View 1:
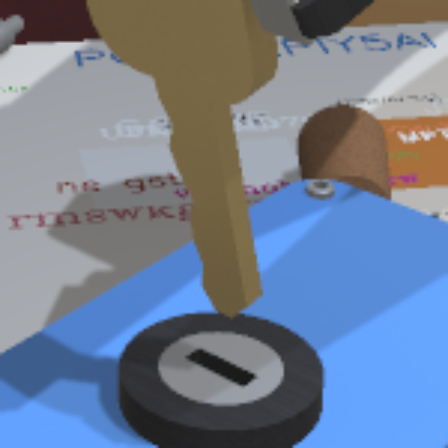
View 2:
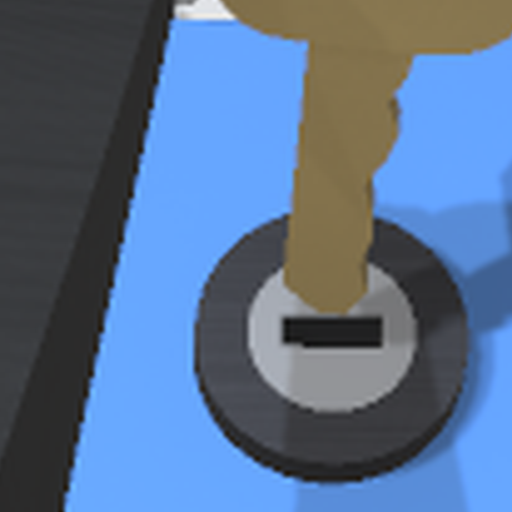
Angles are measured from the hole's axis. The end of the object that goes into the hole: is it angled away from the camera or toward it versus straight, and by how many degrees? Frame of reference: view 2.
Toward the camera, 13°

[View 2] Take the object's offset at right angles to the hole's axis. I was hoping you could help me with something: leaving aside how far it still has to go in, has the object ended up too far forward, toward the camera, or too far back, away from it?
forward

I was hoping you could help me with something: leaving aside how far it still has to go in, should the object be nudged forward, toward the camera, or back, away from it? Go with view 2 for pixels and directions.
back

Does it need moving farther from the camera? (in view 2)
Yes.

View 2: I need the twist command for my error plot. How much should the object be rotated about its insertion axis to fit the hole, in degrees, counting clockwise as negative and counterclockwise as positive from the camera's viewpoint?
5°
